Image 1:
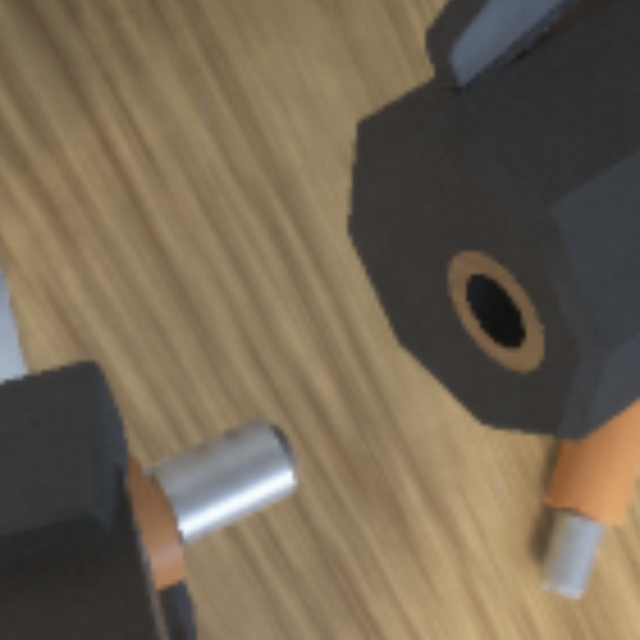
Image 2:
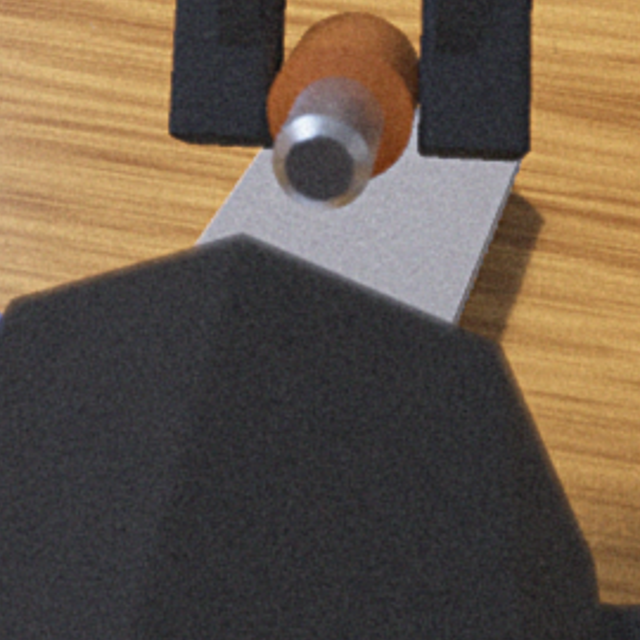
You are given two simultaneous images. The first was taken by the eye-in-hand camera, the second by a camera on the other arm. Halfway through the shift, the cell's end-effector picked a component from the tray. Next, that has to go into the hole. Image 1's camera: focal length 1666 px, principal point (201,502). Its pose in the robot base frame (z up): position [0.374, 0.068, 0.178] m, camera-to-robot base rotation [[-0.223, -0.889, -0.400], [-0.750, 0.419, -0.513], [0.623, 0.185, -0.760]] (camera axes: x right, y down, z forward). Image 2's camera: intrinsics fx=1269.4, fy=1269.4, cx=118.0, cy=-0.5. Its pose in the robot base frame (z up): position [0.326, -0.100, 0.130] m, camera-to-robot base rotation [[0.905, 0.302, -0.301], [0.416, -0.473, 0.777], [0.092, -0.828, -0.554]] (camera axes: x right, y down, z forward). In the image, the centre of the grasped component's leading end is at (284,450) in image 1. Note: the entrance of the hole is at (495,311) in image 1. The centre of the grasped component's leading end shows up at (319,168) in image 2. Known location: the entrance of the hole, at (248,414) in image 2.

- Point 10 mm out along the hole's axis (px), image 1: (419,361)
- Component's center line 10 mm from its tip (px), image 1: (190,494)
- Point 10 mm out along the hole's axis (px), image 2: (269,318)
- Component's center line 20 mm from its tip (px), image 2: (346,96)
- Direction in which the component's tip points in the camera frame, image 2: [-0.28, 0.22, -0.93]
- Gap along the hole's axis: 28.0 mm
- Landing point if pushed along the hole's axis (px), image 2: (277,390)
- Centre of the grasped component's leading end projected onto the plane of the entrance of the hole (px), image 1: (506,304)
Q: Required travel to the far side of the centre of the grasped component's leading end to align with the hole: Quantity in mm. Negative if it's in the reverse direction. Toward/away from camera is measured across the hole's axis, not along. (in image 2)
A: 2.3
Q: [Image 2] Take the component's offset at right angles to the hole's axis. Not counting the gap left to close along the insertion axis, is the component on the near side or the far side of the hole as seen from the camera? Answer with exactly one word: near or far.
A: near
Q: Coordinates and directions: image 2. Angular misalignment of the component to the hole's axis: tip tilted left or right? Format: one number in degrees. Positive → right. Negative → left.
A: -4
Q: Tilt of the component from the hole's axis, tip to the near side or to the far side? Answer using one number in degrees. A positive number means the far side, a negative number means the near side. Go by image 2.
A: -8
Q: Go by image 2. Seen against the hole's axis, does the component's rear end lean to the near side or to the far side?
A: Far side
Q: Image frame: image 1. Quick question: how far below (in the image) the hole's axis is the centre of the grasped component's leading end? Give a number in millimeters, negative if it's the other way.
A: 0.0
